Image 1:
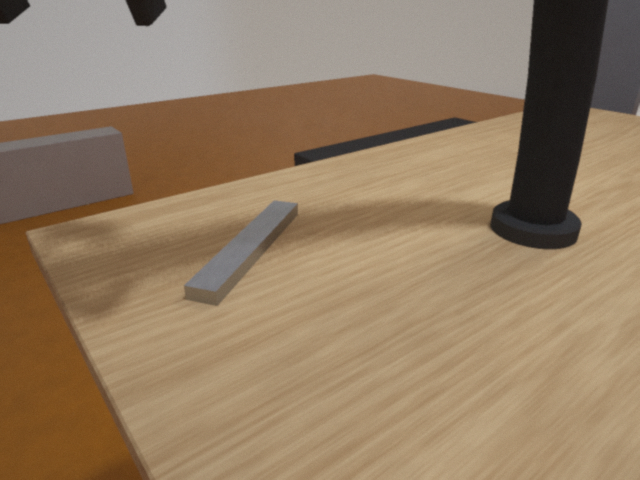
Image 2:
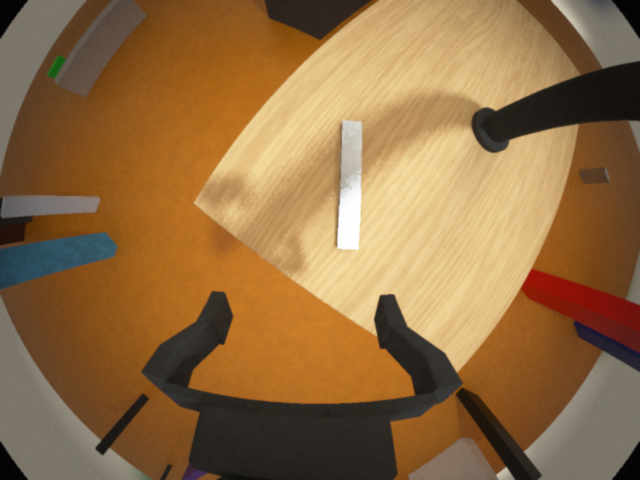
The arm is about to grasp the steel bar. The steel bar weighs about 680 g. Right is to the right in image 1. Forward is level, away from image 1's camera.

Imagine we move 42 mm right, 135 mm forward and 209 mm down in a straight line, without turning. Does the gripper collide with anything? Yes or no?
Yes
